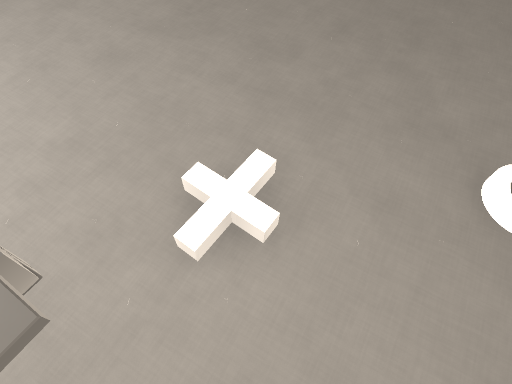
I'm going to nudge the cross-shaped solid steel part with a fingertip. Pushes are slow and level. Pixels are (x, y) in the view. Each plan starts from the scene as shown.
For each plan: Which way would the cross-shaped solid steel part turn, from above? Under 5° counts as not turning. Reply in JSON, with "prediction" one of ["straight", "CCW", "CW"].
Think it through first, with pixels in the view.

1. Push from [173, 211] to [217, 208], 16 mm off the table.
Center of mass: [229, 200]
Looking along the push, its line passes 10 mm right of the center of mass.
Pushing on the right turns it counterclockwise.
Answer: {"prediction": "CCW"}

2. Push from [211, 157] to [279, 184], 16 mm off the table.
Center of mass: [229, 200]
Looking along the push, its line passes 40 mm left of the center of mass.
Pushing on the left turns it clockwise.
Answer: {"prediction": "CW"}

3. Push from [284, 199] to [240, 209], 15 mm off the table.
Center of mass: [229, 200]
Looking along the push, its line passes 15 mm left of the center of mass.
Pushing on the left turns it clockwise.
Answer: {"prediction": "CW"}

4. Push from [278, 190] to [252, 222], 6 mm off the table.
Center of mass: [229, 200]
Looking along the push, its line passes 32 mm left of the center of mass.
Pushing on the left turns it clockwise.
Answer: {"prediction": "CW"}

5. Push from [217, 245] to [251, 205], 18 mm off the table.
Center of mass: [229, 200]
Looking along the push, its line passes 24 mm right of the center of mass.
Pushing on the right turns it counterclockwise.
Answer: {"prediction": "CCW"}
